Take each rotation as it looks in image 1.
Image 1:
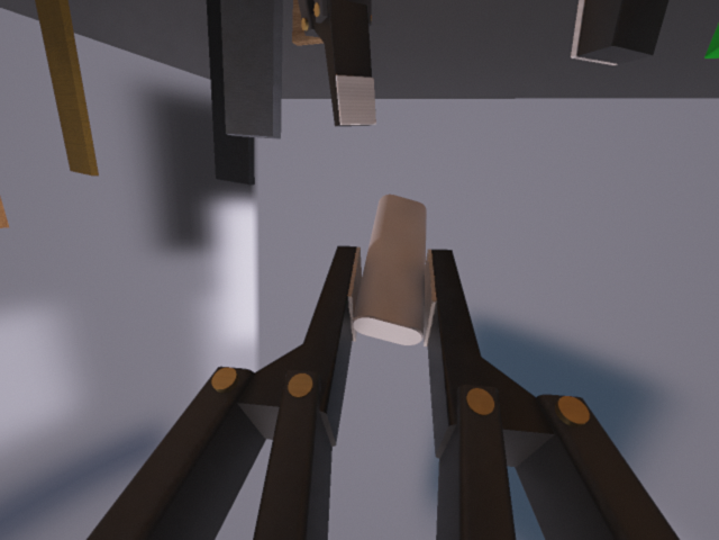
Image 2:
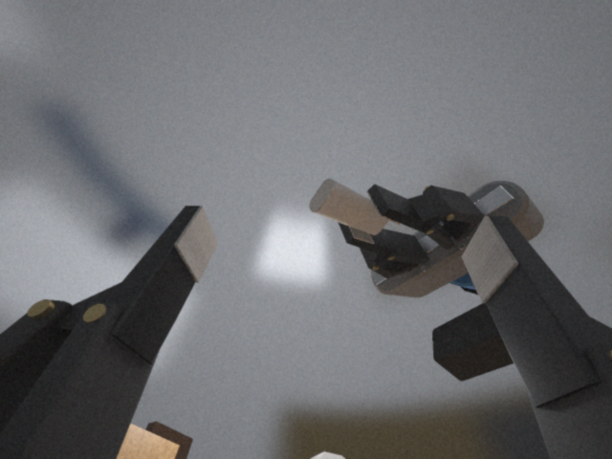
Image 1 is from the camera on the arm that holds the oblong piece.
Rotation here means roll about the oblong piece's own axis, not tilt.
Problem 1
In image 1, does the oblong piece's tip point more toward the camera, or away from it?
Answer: Away
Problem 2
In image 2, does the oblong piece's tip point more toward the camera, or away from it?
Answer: Toward
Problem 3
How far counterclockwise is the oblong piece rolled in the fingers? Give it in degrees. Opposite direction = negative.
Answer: -15
